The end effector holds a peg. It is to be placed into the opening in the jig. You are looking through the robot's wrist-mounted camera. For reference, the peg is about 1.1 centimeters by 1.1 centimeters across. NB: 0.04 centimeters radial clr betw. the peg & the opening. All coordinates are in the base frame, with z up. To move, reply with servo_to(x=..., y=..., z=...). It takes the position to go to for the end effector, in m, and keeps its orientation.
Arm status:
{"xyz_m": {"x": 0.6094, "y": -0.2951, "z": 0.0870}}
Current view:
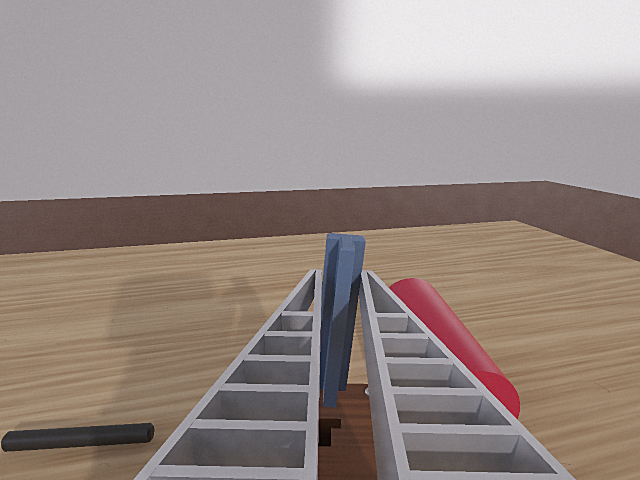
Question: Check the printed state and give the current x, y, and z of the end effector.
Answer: {"x": 0.6094, "y": -0.2951, "z": 0.0870}
